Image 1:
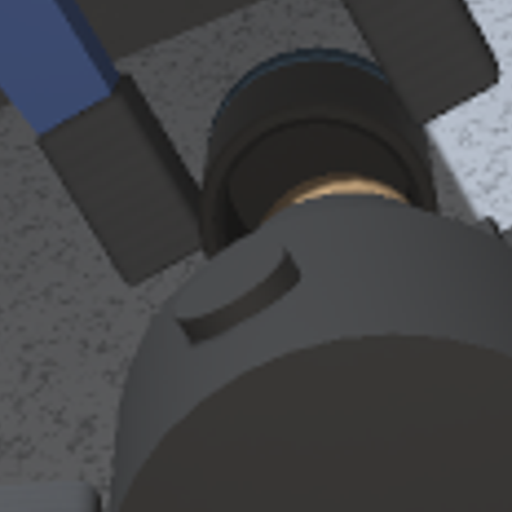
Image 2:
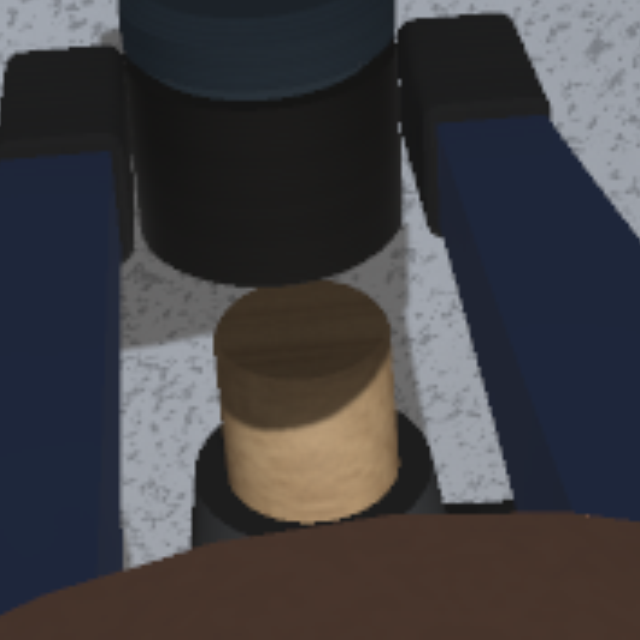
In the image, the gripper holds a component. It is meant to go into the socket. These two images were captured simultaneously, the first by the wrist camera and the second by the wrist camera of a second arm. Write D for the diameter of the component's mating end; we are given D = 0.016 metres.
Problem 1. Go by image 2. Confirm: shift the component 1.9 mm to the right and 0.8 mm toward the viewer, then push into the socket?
No. That move goes the wrong way. Tilt the component's back end 2.1 deg toward the viewer, pivoting on its tip. Move the component 1.9 mm to the left and 0.8 mm toward the viewer. Then push it straight in.
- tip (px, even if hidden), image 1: (341, 256)
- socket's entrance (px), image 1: (318, 220)
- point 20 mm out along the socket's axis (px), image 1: (318, 287)
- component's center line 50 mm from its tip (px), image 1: (372, 482)
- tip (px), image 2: (300, 327)
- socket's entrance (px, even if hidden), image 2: (271, 218)
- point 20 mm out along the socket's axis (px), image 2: (285, 406)
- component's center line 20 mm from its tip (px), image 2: (316, 499)
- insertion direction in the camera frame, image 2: [-0.07, -0.90, -0.43]
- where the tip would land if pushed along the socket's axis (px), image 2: (293, 212)
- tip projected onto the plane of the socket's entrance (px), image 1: (340, 217)
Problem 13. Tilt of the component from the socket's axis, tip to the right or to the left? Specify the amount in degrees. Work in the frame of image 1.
left, 2.0 deg
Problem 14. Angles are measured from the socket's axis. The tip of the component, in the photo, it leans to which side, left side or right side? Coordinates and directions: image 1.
left
